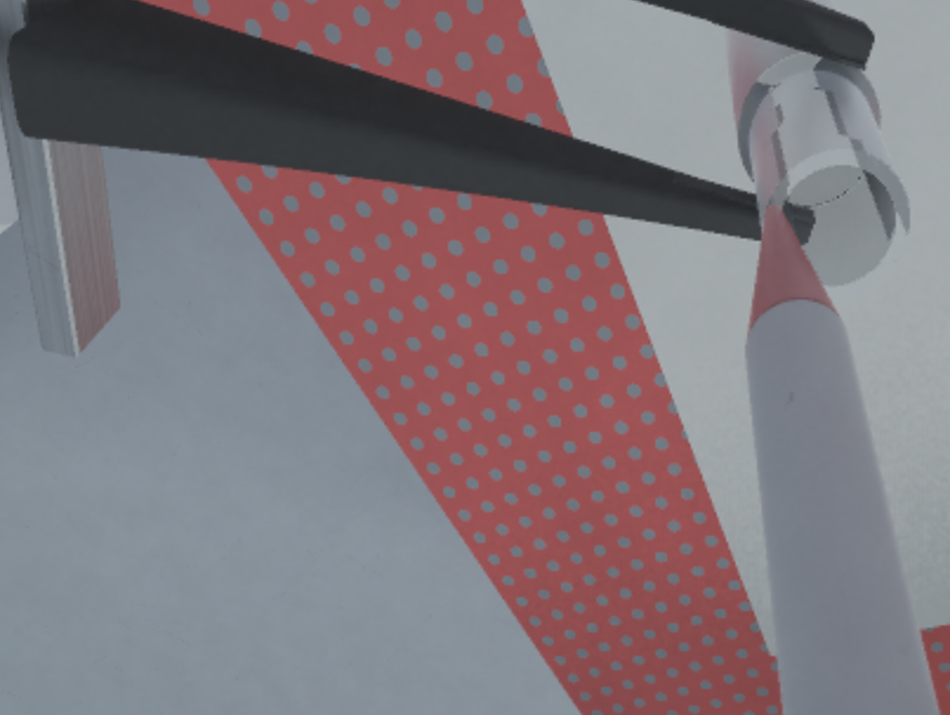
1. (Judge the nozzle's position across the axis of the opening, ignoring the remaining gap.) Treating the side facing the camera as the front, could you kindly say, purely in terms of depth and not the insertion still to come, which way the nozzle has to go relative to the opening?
Toward the back

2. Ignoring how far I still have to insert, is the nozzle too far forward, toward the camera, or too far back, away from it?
It's too far forward.

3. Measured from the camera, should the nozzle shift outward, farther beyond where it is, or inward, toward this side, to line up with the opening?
Outward

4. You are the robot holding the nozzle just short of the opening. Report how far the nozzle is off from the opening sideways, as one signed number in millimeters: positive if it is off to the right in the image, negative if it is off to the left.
-7.5 mm

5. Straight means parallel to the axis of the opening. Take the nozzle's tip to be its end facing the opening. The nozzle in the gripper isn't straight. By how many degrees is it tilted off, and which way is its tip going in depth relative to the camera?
2°, tip toward the camera

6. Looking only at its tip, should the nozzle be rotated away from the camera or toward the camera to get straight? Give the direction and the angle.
Away from the camera, 2°

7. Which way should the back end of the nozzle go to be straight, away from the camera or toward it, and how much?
Toward the camera, 2 degrees.
